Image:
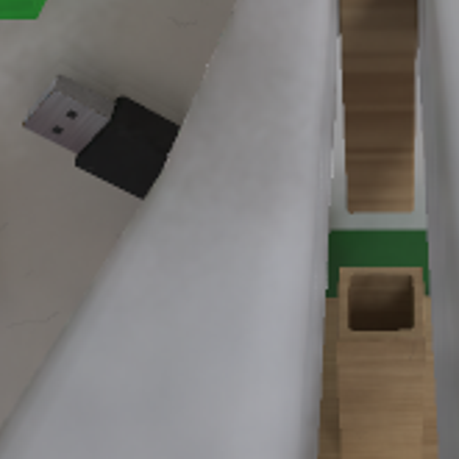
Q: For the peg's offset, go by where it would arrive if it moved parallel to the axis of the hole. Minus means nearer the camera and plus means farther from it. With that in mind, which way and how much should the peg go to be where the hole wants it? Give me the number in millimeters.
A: +1 mm
